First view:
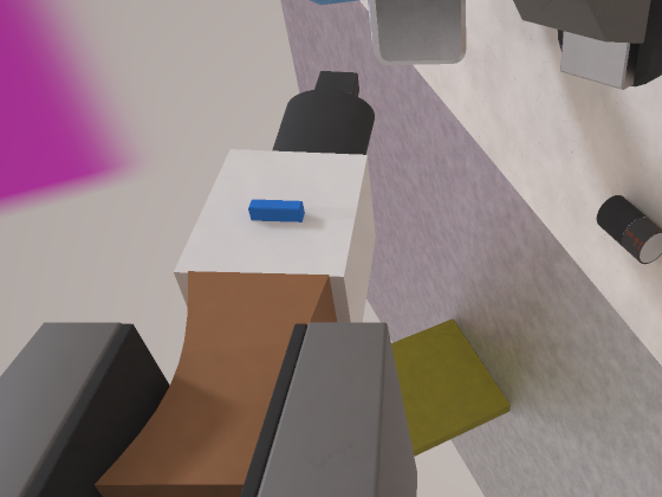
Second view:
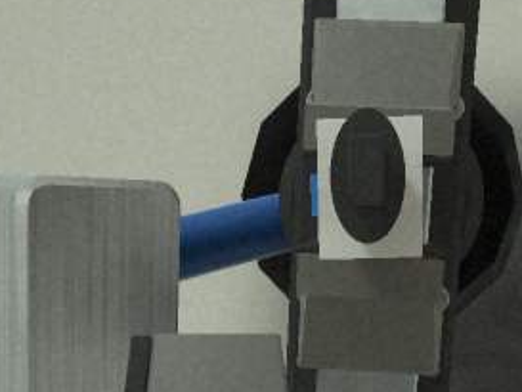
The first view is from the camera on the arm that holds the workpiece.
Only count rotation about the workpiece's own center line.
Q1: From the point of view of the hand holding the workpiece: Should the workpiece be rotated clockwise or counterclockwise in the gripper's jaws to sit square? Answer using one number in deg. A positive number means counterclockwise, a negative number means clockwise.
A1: 4
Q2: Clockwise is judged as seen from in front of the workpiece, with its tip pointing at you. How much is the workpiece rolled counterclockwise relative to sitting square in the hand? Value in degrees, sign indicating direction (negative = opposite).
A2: 4
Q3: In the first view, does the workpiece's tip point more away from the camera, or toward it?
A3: Away
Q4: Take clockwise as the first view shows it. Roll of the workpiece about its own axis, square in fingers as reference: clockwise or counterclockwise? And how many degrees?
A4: 4° clockwise
